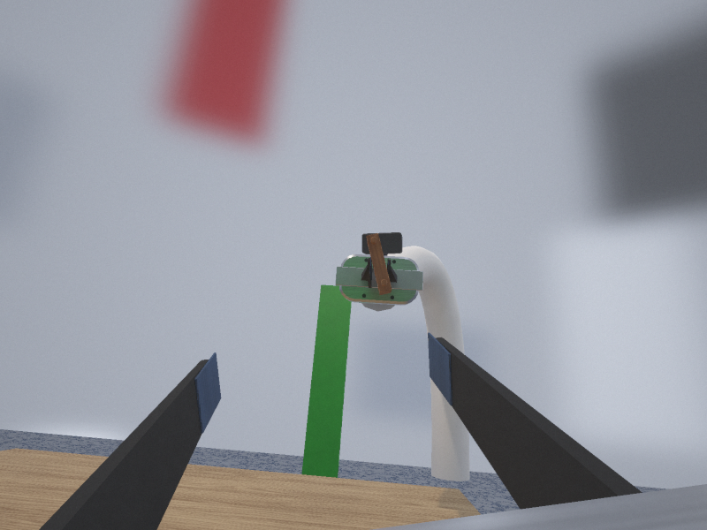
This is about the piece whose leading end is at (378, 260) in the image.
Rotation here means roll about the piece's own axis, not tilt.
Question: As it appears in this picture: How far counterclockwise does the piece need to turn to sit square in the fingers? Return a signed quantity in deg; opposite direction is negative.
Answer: -17

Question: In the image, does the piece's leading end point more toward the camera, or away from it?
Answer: Toward

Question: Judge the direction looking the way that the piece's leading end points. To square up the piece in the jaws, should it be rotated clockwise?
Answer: No

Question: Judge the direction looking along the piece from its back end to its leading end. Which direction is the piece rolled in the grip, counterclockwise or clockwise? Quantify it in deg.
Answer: Clockwise, 17°
